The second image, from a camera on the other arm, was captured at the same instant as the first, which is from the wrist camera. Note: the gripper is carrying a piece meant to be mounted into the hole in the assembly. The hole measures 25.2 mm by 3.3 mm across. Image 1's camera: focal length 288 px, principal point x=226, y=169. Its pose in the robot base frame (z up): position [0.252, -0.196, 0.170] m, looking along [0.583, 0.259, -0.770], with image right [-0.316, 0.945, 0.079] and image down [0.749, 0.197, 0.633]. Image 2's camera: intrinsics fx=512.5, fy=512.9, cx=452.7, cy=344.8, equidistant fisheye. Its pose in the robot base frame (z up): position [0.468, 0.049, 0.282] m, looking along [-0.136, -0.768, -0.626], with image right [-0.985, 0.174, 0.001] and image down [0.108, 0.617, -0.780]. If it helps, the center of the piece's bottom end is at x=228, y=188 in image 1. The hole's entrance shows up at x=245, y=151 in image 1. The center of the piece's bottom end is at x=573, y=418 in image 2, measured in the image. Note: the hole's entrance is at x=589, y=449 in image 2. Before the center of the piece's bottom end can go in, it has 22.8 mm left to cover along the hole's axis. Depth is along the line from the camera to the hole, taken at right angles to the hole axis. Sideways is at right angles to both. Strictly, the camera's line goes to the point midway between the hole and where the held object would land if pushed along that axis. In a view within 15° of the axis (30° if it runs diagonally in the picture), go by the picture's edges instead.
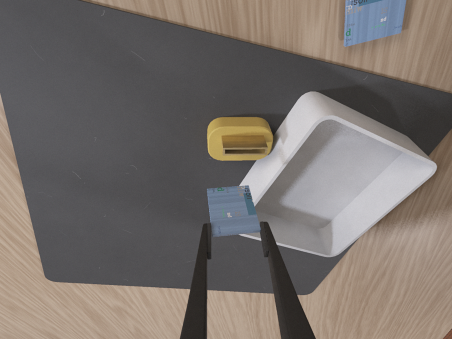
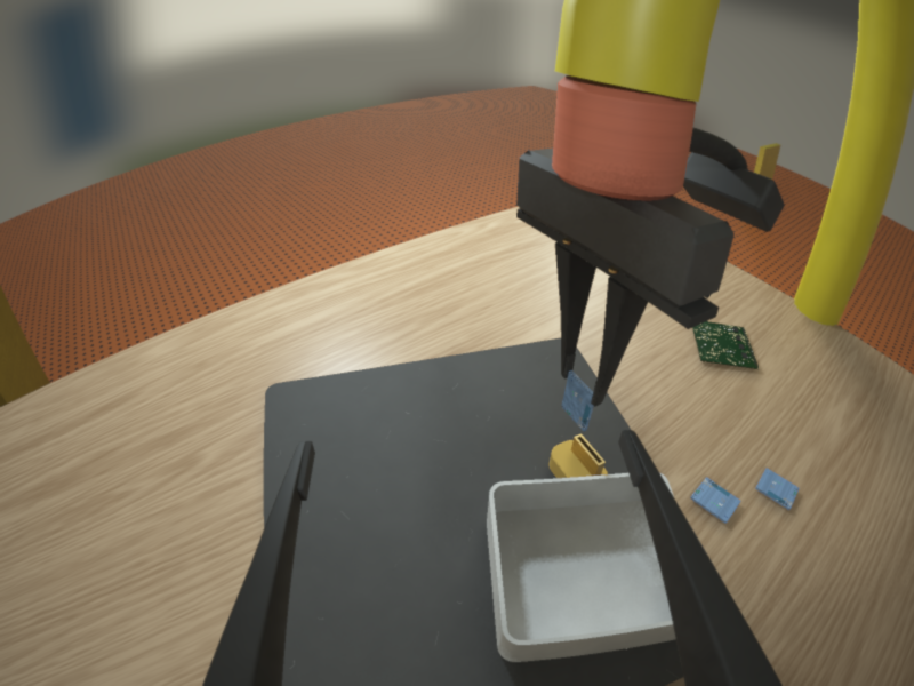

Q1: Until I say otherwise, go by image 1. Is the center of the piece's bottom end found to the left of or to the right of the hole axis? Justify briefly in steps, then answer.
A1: Leading end at x=228, y=188, hole at x=245, y=151
Gap along the axis ≈ 22.8 mm
Pushed straight in, it lands at x=224, y=163
Its miss has a component of 21.9 px to the left
Scale that way ≈ 1.6 px/mm
Offset = 21.9 / 1.6 = 13.7 mm
So: left
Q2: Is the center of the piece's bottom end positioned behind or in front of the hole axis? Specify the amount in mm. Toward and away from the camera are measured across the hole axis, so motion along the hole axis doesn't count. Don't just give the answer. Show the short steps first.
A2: Image 1: leading end at x=228, y=188, hole at x=245, y=151
Image 2: leading end at x=573, y=418, hole at x=589, y=449
Let g be the gap along the axis, d the offset away from image 1's camera, and s the offset to the right in image 1
s ≈ -13.7 mm
In image 1 it looks 18.2 mm out along the axis: 0.6 g + 0.8 d + 0.05 s = 18.2
In image 2 it looks 15.9 mm out along the axis: 0.67 g - 0.65 d - 0.37 s = 15.9
Solving: g = 22.6 mm, d = 6.6 mm
So: 6.6 mm behind
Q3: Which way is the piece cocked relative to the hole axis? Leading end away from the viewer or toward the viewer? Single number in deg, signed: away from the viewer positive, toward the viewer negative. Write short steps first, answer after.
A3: If it were straight, the piece would be seen about 43° from end-on
It's seen about 45° from end-on
Its tail end leans 45 - 43 = 2° away from the viewer, so its leading end points toward the viewer
So: -2
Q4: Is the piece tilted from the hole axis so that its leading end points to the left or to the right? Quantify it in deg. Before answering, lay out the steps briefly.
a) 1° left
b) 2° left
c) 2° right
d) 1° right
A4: Leading end at x=228, y=188
30 mm back along its center line: x=236, y=230
If it were straight, that would be at x=233, y=229
The difference has a component of 2.7 px to the right
At about 2.02 px/mm, that's 2.7 / 2.02 = 1.3 mm
Its tail end leans asin(1.3 / 30) = 2° that way, so its leading end points to the left
So: b
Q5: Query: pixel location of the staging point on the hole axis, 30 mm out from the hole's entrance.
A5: x=252, y=184
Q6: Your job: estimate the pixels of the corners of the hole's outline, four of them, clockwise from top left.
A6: x=224, y=149, x=265, y=149, x=264, y=153, x=224, y=153
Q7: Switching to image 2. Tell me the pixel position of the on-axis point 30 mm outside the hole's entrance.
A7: x=598, y=418
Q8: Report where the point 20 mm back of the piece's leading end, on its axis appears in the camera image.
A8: x=579, y=397
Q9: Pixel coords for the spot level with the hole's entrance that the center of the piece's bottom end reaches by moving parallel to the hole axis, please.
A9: x=567, y=442
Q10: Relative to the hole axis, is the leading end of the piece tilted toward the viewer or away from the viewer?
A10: away
